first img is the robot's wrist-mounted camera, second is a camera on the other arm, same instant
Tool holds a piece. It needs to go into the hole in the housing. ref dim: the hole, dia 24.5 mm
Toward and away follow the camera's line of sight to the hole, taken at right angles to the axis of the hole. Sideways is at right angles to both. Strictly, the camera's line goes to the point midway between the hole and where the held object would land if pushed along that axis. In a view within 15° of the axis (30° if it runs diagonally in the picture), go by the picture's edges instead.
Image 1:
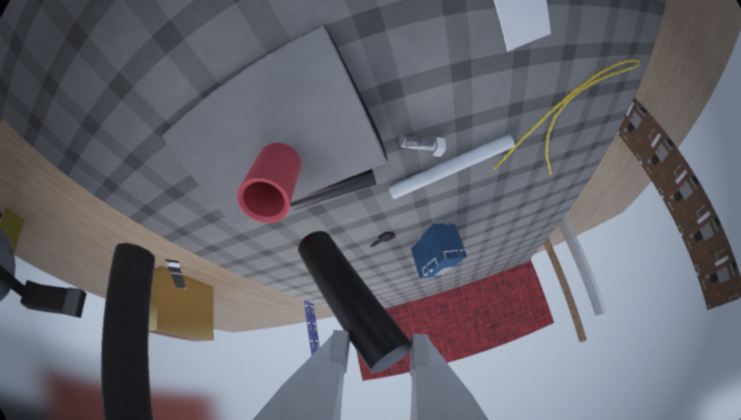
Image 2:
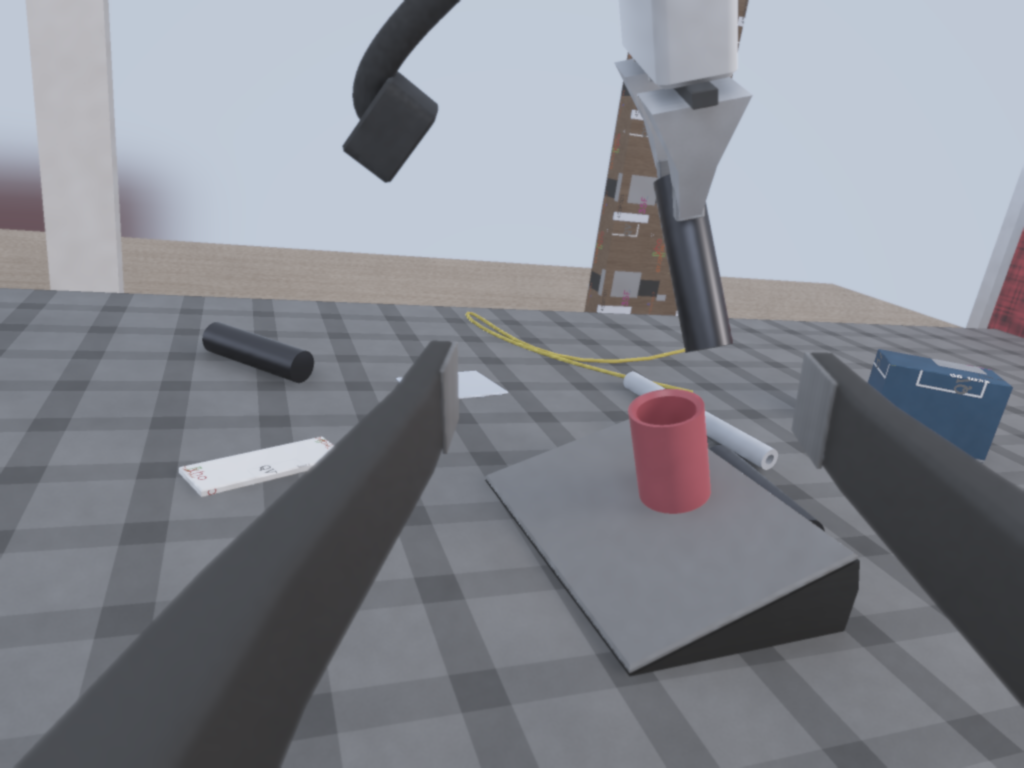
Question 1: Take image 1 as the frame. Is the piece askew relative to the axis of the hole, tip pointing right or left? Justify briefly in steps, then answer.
Tip at x=315, y=245
50 mm back along its center line: x=359, y=313
If it were straight, that would be at x=307, y=327
The difference has a component of 46.9 px right
At about 2.19 px/mm, that's 46.9 / 2.19 = 21.4 mm
Its back end leans asin(21.4 / 50) = 25° that way, so its tip points left
=> Left
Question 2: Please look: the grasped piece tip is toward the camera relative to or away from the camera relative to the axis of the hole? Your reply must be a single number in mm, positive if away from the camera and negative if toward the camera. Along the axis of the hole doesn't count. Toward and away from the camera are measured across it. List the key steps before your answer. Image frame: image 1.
Image 1: tip at x=315, y=245, hole at x=262, y=202
Image 2: tip at x=709, y=348, hole at x=665, y=407
Let g be the gap along the axis, d the offset away from image 1's camera, and s the offset to the right in image 1
s ≈ 34.3 mm
In image 1 it looks 11.6 mm out along the axis: 0.66 g + 0.74 d - 0.13 s = 11.6
In image 2 it looks 23.8 mm out along the axis: 0.86 g - 0.12 d + 0.49 s = 23.8
Solving: g = 9.9 mm, d = 12.8 mm
=> 12.8
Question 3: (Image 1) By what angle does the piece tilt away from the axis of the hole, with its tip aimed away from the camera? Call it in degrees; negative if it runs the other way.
12
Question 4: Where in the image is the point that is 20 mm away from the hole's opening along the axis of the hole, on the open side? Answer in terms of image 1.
x=253, y=227
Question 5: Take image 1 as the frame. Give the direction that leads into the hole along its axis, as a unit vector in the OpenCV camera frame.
[-0.08, -0.64, 0.76]
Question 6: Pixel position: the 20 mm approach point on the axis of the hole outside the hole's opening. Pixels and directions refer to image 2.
x=661, y=364
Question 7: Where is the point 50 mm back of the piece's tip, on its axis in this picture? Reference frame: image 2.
x=687, y=236
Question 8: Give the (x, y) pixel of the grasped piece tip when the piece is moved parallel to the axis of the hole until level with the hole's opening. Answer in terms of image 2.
x=710, y=368
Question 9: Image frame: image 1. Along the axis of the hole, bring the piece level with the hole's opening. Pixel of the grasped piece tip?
x=316, y=233
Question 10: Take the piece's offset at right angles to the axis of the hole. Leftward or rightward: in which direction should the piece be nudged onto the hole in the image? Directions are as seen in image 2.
Leftward
